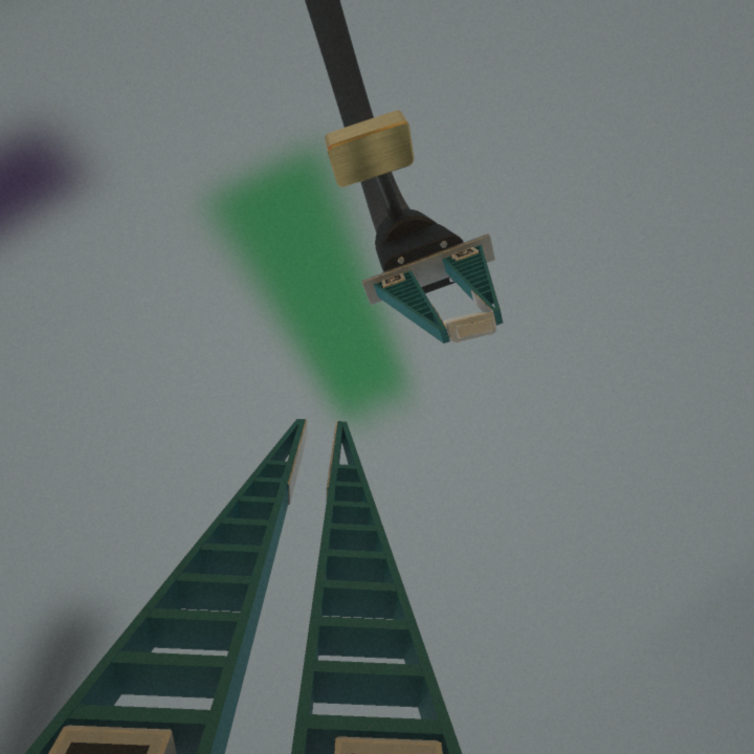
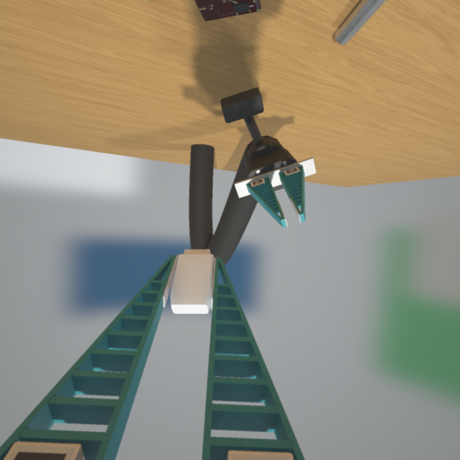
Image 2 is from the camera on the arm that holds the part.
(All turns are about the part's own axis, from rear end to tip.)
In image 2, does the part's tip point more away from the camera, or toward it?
away
